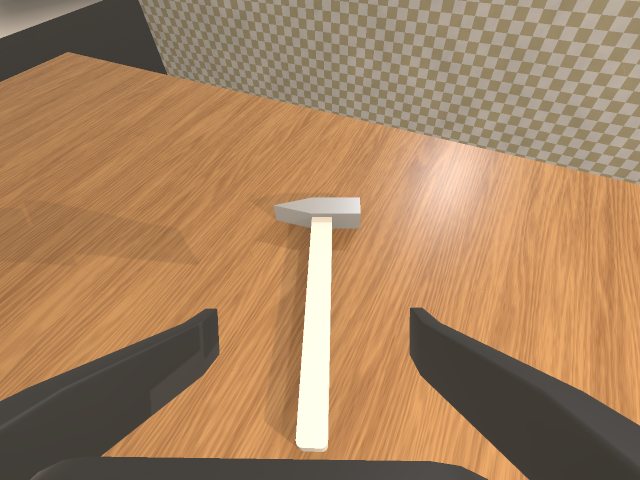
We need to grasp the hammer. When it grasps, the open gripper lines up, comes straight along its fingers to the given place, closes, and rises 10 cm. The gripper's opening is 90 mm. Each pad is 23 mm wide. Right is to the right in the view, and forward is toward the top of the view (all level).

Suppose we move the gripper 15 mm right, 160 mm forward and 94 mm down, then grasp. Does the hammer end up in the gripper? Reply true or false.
true

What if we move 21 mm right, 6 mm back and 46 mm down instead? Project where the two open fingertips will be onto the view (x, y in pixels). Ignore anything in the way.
(275, 375) and (434, 375)

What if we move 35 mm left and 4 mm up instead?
(142, 329) and (334, 329)

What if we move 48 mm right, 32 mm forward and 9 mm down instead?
(320, 281) and (486, 280)

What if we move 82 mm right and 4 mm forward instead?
(390, 321) and (585, 321)
